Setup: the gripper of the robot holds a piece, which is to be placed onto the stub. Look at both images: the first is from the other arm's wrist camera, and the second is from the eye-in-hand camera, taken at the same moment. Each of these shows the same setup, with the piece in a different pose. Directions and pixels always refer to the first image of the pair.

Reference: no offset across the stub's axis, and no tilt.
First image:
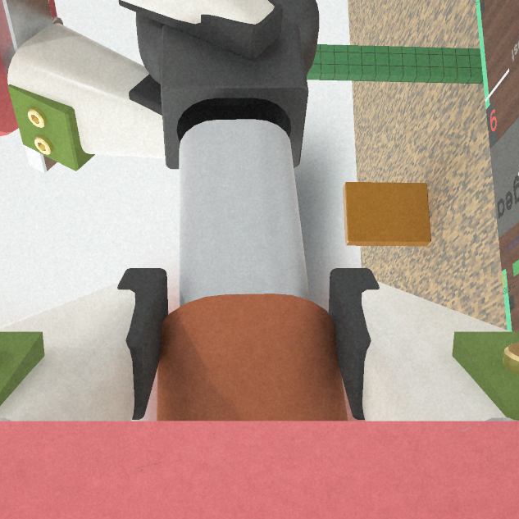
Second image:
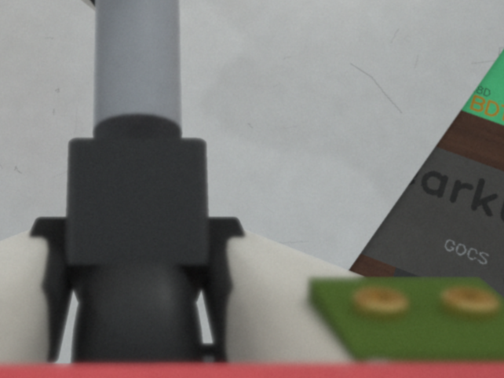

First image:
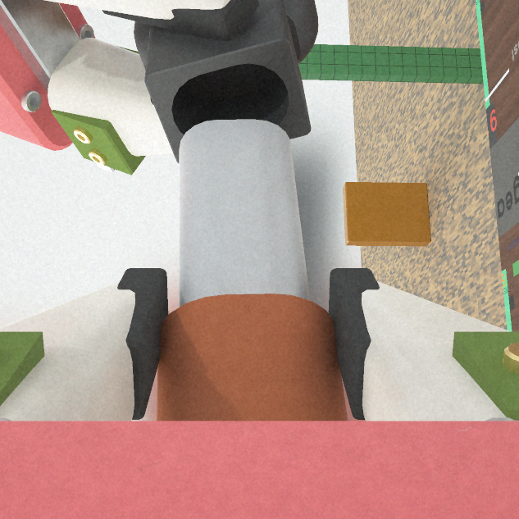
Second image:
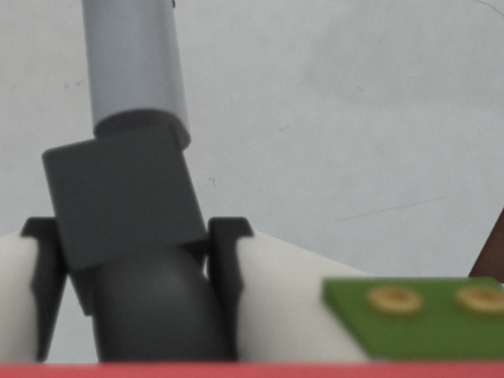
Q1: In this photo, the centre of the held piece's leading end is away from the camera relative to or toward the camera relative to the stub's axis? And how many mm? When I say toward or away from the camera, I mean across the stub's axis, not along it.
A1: 5.3 mm toward
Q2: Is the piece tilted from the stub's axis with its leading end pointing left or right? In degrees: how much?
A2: 0°
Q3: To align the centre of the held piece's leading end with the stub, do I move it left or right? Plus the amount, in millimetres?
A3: 0.4 mm right
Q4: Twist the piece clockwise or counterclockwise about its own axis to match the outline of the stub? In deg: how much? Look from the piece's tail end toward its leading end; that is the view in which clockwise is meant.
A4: 17° counterclockwise
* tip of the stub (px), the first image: (235, 149)
